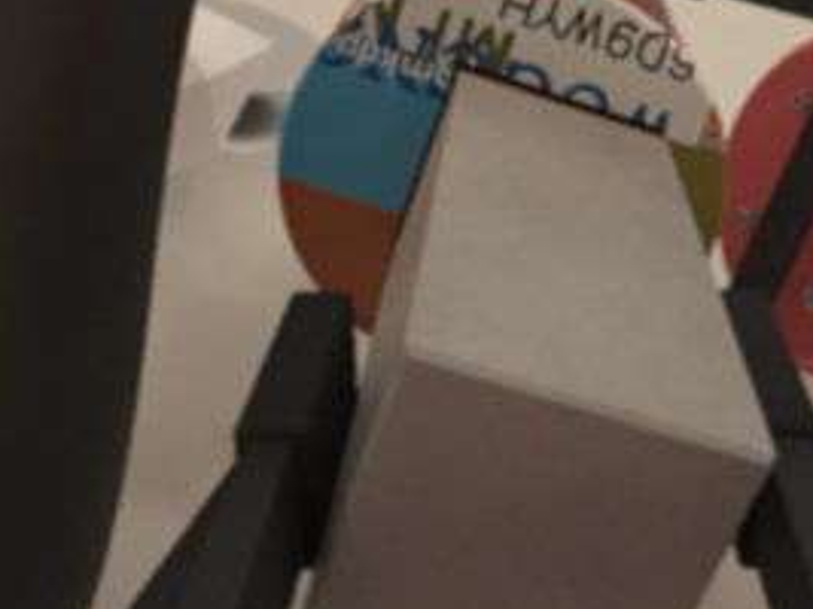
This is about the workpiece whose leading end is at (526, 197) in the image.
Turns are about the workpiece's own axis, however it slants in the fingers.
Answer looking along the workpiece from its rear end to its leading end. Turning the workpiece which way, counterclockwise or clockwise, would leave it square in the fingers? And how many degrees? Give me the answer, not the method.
counterclockwise, 19.8°
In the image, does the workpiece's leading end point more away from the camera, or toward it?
away
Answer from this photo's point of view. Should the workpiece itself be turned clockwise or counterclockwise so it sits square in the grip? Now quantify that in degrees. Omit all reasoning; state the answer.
counterclockwise, 19.8°
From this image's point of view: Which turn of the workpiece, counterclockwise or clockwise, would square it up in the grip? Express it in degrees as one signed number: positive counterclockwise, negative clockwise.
19.8
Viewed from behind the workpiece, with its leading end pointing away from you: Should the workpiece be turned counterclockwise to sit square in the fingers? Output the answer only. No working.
yes
